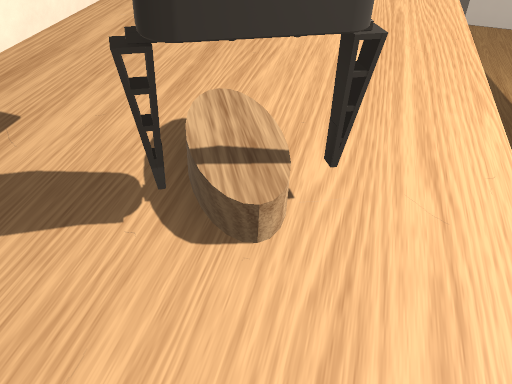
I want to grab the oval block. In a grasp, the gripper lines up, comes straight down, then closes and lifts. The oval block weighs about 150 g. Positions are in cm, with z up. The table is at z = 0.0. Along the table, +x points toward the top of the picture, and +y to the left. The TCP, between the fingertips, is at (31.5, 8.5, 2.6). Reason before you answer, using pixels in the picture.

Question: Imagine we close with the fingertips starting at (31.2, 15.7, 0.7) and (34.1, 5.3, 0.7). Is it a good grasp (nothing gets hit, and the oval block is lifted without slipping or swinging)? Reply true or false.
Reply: Open fingertips: (139, 196) and (293, 176)
Their height above the table: 0.7 cm
Way in: clear.
The fingers overlap it by 2.3 cm from their tips.
Width at the pads: 6.6 cm
Once gripped, the pads press on it about 5° from head-on.
Weight: about 150 g
Center of mass: (235, 153), 2.5 cm horizontally from the middle of where it's gripped
The pads can hold that.
Answer: true
